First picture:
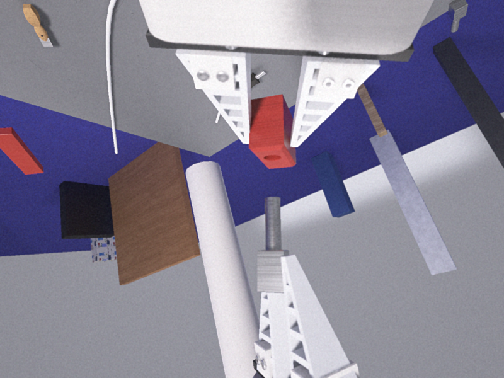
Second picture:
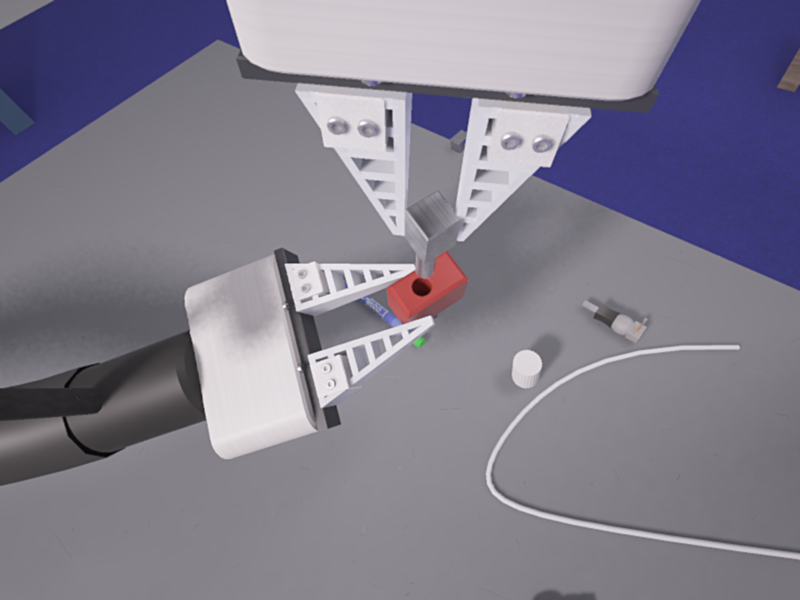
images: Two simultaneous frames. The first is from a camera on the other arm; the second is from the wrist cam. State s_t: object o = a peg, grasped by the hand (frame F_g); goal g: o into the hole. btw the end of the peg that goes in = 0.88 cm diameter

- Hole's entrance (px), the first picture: (272, 158)
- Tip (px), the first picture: (272, 198)
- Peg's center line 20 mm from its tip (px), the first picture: (273, 233)
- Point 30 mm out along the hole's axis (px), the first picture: (273, 208)
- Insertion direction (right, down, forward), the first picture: [0.00, -0.97, 0.25]
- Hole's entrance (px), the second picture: (421, 286)
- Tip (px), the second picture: (425, 269)
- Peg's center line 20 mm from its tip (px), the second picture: (427, 250)
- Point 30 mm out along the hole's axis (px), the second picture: (423, 263)
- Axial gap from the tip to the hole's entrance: 23.9 mm
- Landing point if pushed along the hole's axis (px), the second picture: (423, 286)
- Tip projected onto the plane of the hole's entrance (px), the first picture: (271, 158)

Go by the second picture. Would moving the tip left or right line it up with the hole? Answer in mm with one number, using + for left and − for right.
+0.7

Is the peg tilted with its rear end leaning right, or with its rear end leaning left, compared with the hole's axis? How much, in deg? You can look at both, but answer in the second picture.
1.0° right

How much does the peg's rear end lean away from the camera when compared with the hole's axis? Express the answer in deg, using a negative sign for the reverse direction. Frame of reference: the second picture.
+0.7
